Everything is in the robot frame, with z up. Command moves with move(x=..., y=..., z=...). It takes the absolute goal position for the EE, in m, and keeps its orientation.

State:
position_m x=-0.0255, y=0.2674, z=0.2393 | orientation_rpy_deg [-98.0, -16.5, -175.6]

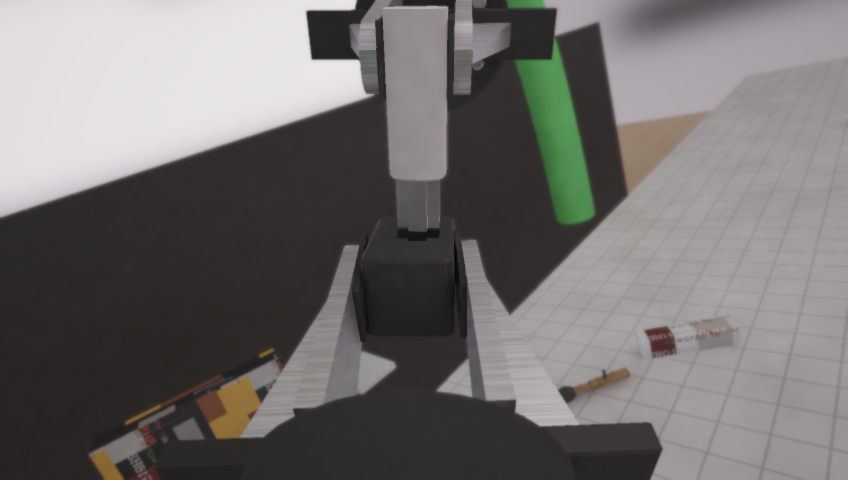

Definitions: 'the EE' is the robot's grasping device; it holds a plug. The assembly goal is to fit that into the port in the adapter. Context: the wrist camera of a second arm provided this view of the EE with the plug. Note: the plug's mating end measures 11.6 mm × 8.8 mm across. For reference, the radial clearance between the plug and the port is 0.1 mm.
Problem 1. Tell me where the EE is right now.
x=-0.0255, y=0.2674, z=0.2393
